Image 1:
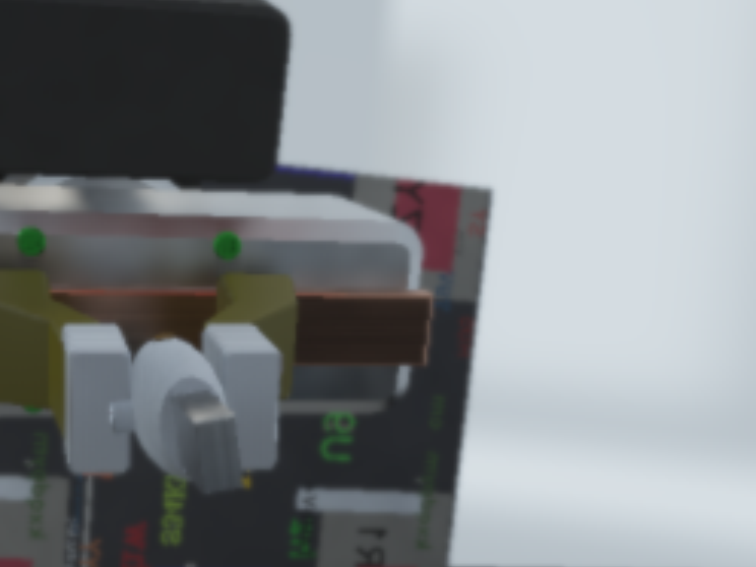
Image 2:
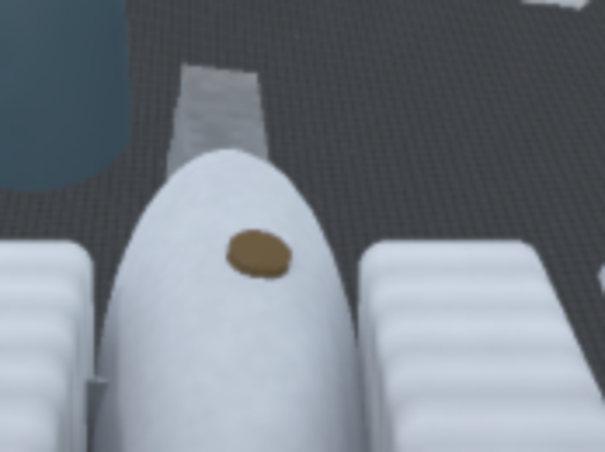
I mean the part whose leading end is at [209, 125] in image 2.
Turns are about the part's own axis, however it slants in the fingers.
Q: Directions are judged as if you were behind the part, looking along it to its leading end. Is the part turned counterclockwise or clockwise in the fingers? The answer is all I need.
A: clockwise
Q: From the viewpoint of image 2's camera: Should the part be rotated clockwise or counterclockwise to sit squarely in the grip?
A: counterclockwise
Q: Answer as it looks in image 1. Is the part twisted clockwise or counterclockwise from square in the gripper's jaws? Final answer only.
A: counterclockwise
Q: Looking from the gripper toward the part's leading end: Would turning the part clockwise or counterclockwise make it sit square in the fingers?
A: counterclockwise
